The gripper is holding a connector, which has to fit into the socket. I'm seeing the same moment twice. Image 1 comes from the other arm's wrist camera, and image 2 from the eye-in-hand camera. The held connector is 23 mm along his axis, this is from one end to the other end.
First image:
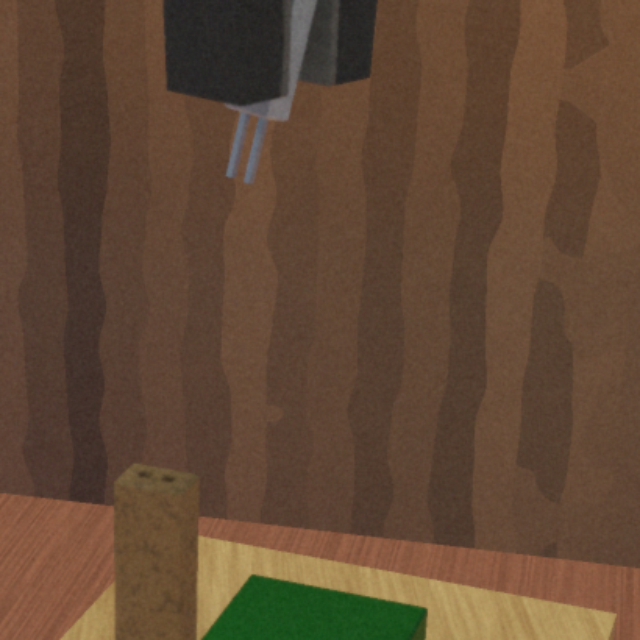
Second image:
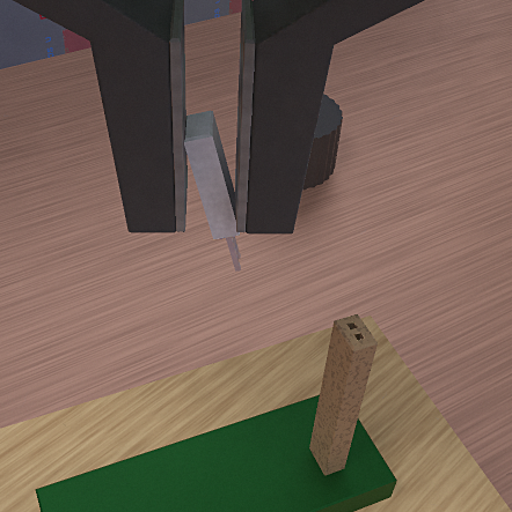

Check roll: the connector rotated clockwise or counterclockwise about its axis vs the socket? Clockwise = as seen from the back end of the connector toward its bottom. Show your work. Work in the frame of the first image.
Across its bottom, its midline runs from (228, 176) to (251, 183)
Matched to the socket, that would run from (225, 176) to (253, 184)
So it's rolled about 22° clockwise
=> Clockwise
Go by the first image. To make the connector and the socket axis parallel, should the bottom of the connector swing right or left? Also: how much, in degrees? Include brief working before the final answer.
Bottom at (239, 180)
10 mm back along its center line: (261, 86)
If it were straight, that would be at (241, 85)
The difference has a component of 20.3 px right
At about 9.61 px/mm, that's 20.3 / 9.61 = 2.1 mm
Its back end leans asin(2.1 / 10) = 12° that way, so its bottom points left
=> 12° right
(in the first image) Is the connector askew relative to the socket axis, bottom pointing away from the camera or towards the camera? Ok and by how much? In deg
8° towards
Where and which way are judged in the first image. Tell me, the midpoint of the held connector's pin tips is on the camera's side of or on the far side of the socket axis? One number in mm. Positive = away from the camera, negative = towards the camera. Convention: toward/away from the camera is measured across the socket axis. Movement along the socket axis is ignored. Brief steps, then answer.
The first image: bottom at (239, 180), socket at (156, 476)
The second image: bottom at (238, 263), socket at (355, 330)
Let g be the gap along the axis, d the offset away from the first image's camera, and s the offset to the right in the first image
s ≈ 8.1 mm
In the first image it looks 31.4 mm out along the axis: 0.91 g + 0.42 d - 0.01 s = 31.4
In the second image it looks 5.5 mm out along the axis: 0.67 g - 0.64 d + 0.38 s = 5.5
Solving: g = 24.5 mm, d = 21.9 mm
=> 21.9
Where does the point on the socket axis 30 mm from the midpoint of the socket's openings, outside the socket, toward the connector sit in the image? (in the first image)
(157, 183)
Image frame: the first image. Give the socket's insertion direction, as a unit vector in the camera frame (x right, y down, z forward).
[-0.01, 0.92, 0.40]
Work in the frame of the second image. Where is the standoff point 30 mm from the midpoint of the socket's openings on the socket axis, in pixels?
(386, 196)
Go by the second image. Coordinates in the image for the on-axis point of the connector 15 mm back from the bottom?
(213, 176)
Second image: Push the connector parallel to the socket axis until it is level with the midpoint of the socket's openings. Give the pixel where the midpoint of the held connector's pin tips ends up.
(233, 370)
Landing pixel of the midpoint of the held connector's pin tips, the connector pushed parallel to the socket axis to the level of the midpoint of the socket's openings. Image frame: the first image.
(234, 396)
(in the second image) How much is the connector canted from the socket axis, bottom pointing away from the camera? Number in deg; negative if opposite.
-1
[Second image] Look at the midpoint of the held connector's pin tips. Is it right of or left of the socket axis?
Left
